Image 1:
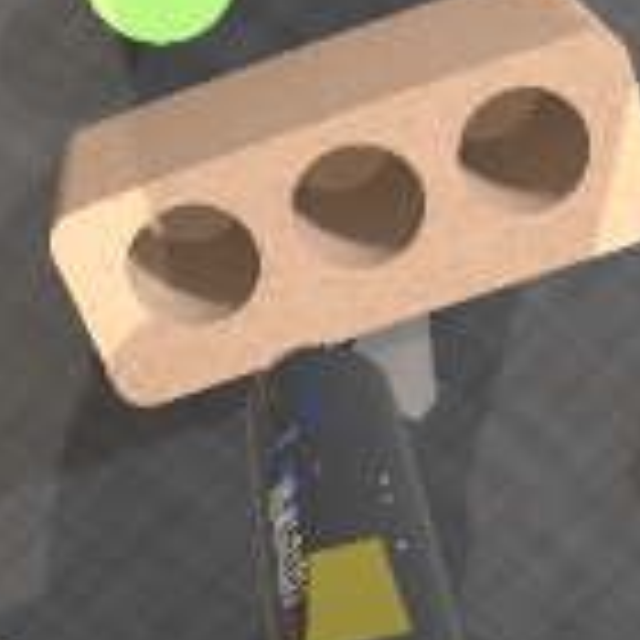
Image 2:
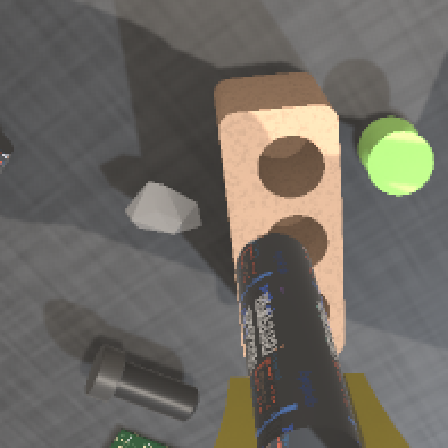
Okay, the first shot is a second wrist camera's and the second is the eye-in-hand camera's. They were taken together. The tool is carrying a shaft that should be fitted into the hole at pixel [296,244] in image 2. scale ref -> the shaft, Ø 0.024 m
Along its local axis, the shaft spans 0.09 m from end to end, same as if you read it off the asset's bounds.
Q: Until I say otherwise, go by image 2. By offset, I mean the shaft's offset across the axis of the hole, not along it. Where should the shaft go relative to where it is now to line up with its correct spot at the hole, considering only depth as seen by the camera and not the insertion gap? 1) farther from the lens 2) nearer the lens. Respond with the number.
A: 1
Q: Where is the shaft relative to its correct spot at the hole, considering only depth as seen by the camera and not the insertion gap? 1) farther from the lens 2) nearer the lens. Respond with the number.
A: 2
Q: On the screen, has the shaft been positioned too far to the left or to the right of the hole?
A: It has been positioned too far to the left.
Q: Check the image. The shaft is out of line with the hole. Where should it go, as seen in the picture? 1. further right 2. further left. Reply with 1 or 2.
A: 1
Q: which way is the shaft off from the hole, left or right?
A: left
